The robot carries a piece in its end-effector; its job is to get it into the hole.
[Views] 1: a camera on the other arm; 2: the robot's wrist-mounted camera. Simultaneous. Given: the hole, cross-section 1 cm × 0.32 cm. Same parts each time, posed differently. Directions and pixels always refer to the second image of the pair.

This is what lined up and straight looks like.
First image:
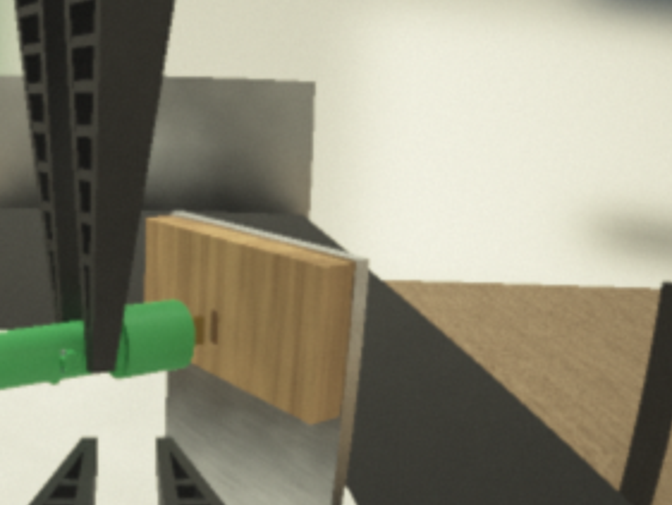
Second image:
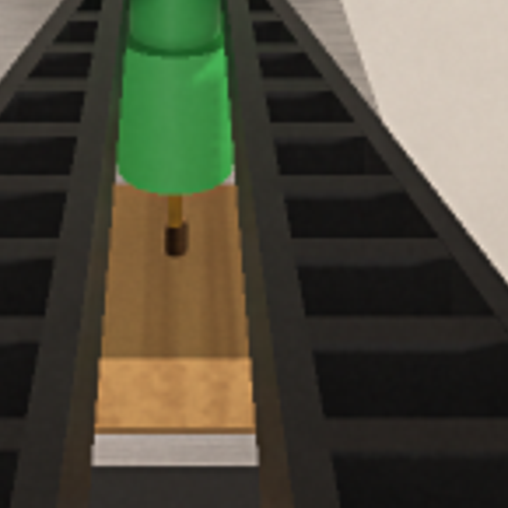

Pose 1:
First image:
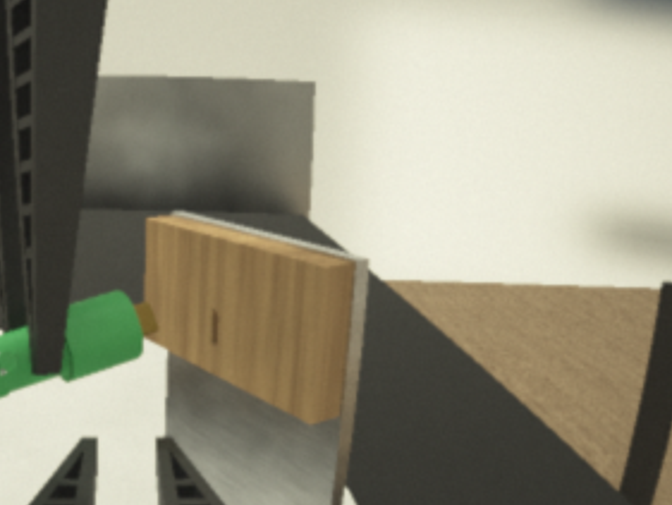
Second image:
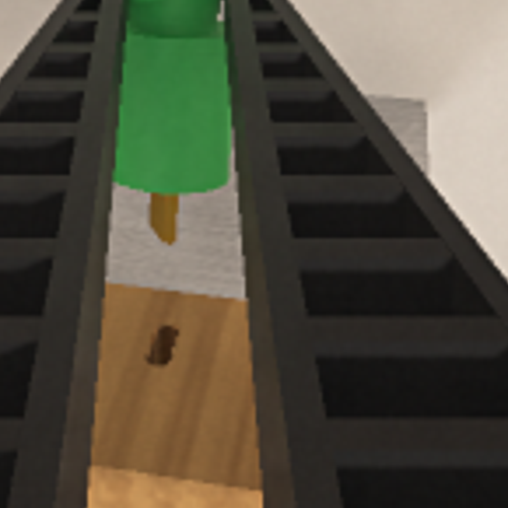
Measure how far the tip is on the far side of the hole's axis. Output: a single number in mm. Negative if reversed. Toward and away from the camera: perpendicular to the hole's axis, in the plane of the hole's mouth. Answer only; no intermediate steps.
-5.9
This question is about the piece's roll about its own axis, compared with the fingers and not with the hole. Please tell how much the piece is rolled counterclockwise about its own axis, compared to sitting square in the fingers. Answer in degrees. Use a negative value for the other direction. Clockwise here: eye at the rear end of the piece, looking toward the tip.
16
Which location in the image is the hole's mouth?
(163, 343)
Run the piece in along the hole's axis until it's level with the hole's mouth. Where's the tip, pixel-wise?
(160, 369)
